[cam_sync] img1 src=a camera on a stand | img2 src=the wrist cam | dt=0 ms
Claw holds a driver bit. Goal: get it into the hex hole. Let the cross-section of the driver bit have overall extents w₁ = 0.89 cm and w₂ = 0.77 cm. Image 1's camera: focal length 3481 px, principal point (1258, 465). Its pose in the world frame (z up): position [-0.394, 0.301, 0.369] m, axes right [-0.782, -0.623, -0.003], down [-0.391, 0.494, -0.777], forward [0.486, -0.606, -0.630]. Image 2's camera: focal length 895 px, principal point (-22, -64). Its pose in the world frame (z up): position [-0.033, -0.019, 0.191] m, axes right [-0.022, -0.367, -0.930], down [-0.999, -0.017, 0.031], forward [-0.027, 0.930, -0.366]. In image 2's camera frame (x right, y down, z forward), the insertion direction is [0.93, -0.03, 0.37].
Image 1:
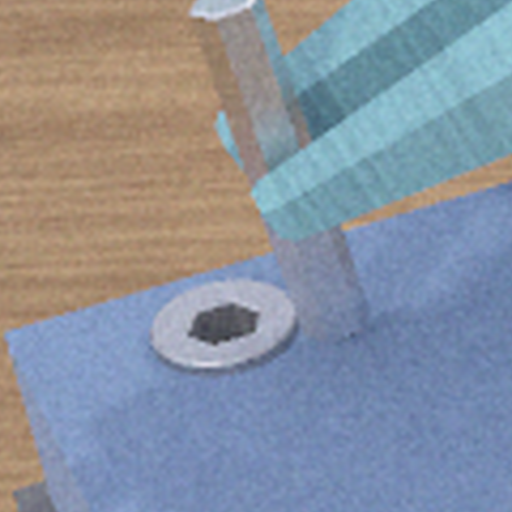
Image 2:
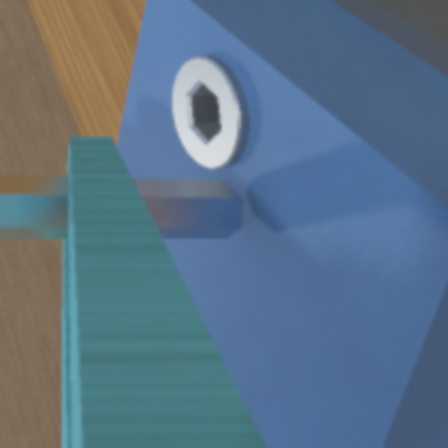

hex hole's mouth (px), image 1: (223, 320)
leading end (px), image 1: (338, 327)
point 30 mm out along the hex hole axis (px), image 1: (176, 123)
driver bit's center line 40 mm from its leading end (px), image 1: (242, 53)
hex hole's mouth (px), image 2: (203, 112)
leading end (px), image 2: (229, 209)
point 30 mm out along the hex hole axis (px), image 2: (38, 132)
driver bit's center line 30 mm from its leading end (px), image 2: (55, 207)
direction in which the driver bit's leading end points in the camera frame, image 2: [0.94, 0.11, 0.33]
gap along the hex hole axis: 0.7 mm
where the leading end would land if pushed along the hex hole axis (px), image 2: (233, 208)
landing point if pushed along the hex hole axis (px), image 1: (339, 332)
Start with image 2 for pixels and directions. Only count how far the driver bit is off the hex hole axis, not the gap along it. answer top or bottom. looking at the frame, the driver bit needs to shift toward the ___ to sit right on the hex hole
top
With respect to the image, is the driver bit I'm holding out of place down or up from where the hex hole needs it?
down
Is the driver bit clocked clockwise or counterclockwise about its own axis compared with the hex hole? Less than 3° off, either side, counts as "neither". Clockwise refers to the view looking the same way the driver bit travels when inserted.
neither
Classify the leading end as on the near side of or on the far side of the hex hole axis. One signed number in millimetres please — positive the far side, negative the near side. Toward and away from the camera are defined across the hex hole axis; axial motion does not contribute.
-2.7
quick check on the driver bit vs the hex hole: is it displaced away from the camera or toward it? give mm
toward the camera, 2.7 mm
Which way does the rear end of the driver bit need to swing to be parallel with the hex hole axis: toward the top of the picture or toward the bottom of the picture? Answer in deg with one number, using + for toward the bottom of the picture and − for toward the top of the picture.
8
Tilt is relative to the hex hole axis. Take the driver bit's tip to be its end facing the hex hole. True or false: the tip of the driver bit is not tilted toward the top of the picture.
True
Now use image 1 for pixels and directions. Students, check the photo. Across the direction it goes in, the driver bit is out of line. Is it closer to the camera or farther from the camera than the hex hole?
Closer
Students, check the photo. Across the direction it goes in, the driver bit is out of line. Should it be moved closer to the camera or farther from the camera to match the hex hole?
Farther
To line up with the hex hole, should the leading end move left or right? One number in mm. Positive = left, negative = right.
13.7
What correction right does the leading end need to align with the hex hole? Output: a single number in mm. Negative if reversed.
-13.7
